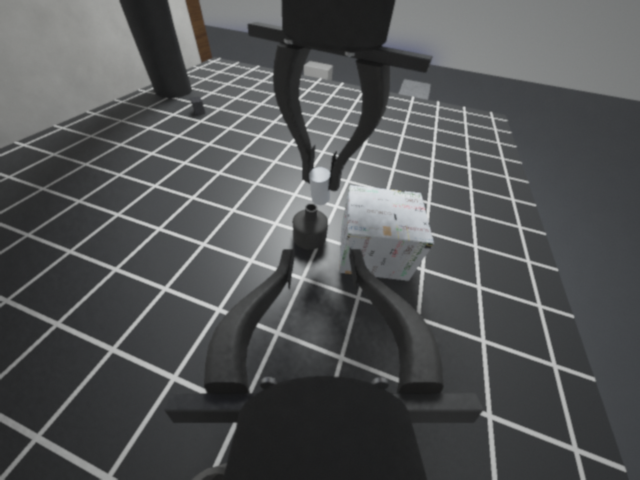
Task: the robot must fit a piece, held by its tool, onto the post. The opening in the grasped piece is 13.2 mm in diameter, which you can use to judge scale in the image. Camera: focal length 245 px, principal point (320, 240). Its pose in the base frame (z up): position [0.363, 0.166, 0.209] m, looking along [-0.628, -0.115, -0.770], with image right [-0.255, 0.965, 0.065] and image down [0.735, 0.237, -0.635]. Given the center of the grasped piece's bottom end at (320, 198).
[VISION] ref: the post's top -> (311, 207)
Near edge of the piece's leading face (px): (320, 205)
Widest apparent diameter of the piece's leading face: 18 px
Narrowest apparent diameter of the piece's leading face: 14 px
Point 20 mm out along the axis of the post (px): (312, 191)
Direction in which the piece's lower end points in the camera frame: [0.03, 0.54, 0.84]
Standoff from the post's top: 16 mm
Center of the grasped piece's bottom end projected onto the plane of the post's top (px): (319, 211)

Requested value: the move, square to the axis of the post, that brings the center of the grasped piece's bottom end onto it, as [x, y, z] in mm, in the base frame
[-2.6, -9.2, 0.0]

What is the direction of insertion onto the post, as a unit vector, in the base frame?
[0.00, 0.00, -1.00]

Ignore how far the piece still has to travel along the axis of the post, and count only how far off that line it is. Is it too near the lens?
Yes

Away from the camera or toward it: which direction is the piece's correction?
Away from the camera.

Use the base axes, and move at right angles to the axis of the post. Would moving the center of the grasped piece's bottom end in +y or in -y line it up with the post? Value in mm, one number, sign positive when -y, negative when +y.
9

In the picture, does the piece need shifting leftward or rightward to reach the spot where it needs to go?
It needs shifting leftward.

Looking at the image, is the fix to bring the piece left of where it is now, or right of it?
The fix is to bring it left.

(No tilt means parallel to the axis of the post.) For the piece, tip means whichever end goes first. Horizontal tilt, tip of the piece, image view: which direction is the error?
Right

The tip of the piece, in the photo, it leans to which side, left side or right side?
right
